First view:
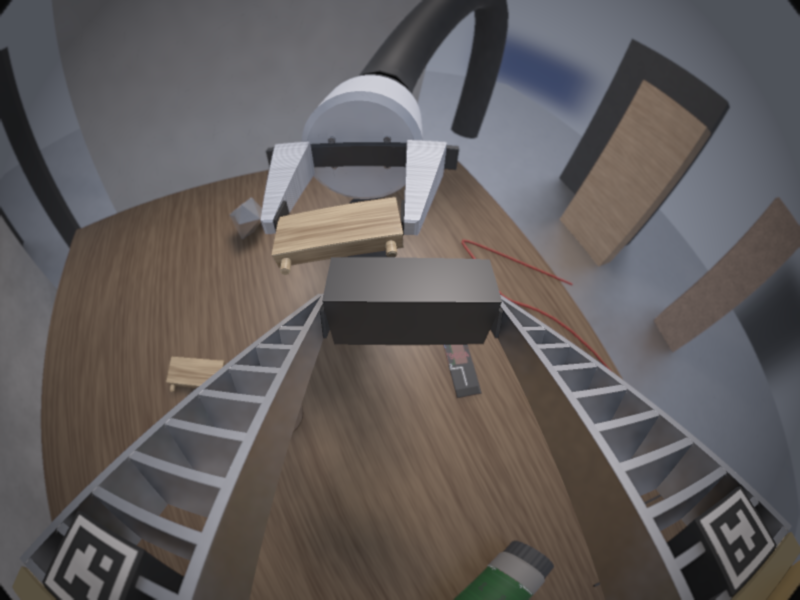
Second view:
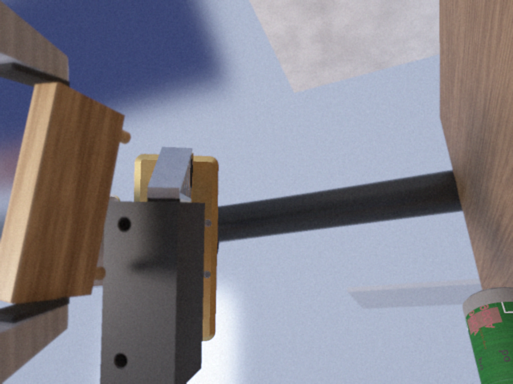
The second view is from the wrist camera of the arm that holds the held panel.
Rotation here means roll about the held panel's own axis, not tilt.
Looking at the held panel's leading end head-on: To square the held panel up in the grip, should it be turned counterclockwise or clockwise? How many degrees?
5° clockwise

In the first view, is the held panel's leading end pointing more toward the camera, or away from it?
Toward
